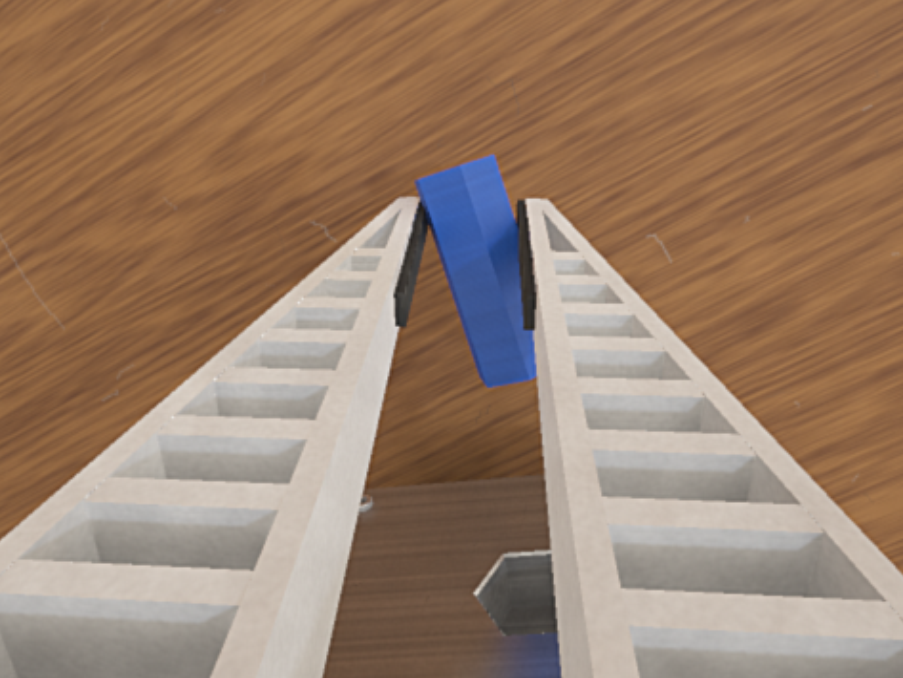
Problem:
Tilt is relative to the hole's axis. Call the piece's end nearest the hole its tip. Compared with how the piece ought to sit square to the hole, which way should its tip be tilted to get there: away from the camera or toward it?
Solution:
Away from the camera
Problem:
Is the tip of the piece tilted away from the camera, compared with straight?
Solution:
No
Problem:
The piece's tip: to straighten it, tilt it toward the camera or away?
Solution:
Away, by 10°.
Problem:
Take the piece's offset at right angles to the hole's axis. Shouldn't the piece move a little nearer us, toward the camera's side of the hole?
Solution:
Yes
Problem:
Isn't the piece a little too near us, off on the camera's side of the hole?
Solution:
No
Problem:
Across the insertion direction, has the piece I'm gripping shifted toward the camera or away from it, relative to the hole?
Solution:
It has shifted away from the camera.
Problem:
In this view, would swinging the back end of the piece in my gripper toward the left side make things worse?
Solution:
Yes
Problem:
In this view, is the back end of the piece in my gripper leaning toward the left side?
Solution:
Yes
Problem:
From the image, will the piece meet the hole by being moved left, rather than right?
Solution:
Yes
